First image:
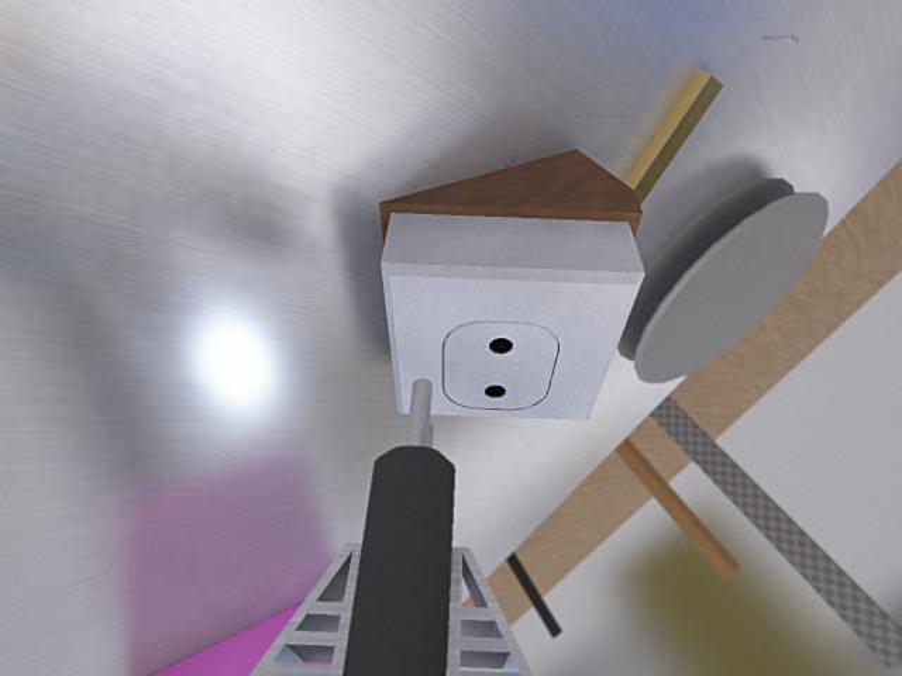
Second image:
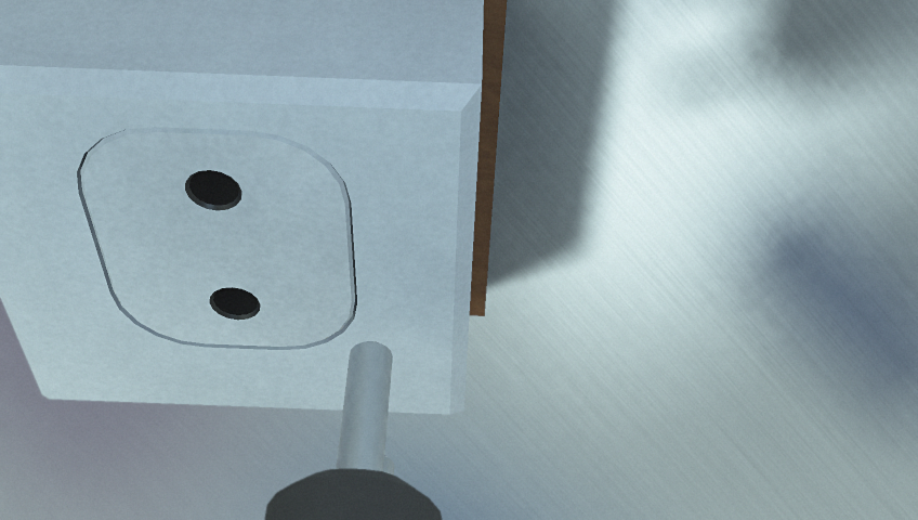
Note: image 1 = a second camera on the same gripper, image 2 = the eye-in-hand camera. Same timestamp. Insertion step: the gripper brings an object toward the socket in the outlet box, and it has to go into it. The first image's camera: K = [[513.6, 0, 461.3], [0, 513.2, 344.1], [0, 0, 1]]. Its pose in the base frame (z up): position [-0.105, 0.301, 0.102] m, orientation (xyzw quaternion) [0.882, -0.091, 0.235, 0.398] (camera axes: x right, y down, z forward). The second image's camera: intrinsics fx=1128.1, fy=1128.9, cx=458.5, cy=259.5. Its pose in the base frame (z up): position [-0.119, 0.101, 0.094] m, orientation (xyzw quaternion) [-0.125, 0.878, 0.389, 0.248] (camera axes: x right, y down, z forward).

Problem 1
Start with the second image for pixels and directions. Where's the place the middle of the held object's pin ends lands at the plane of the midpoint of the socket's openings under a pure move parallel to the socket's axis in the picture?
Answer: (384, 292)
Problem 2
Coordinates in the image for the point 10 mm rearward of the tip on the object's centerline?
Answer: (366, 488)
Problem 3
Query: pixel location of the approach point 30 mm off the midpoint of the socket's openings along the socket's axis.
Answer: (172, 482)
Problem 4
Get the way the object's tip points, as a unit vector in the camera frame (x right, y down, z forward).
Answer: [0.02, -0.70, 0.71]
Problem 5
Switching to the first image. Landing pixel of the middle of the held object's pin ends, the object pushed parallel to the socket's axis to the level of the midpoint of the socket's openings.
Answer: (429, 351)
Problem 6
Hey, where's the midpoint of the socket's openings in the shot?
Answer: (498, 370)
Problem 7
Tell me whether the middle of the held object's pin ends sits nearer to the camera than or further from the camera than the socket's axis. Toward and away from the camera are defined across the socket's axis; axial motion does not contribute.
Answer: nearer
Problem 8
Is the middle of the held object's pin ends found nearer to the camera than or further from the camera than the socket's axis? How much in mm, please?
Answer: 6 mm nearer
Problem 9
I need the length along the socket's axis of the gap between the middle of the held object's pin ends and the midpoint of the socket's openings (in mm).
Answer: 17
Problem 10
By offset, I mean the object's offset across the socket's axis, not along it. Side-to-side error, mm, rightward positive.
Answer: -18 mm
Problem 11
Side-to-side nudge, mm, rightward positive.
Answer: 18 mm
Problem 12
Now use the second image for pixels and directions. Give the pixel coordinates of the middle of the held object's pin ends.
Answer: (373, 409)
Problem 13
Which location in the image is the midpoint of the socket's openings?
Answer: (224, 250)
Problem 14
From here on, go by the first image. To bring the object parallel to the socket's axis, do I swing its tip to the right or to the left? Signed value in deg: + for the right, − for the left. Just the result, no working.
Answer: 0
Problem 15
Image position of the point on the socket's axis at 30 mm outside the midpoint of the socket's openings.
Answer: (500, 474)
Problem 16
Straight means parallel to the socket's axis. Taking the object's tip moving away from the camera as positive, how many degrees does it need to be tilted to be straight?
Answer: 4°
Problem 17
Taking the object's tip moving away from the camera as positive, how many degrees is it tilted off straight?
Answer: -4°
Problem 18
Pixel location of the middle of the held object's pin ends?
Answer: (424, 405)
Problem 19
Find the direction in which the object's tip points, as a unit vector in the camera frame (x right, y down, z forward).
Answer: [0.03, -0.79, 0.62]
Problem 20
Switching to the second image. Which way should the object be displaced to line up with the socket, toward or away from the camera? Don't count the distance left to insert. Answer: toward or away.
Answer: toward
